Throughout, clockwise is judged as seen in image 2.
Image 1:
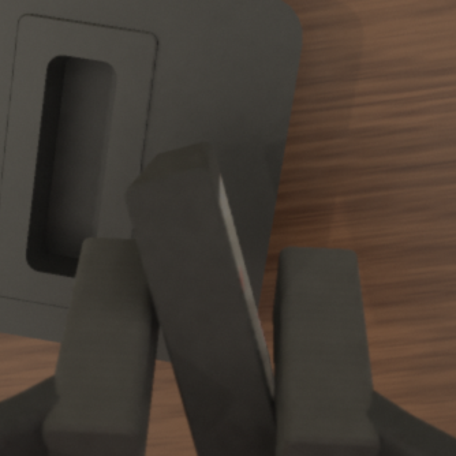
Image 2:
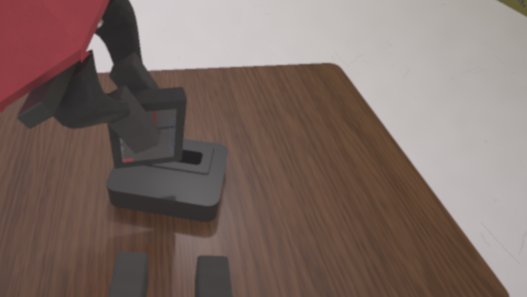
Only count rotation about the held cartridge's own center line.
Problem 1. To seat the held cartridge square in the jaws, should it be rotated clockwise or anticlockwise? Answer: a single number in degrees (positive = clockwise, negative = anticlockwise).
18
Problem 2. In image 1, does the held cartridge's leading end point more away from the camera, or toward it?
away
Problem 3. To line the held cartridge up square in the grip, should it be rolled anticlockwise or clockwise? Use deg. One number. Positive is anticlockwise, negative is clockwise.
-18
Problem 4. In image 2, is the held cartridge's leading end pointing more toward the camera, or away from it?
away
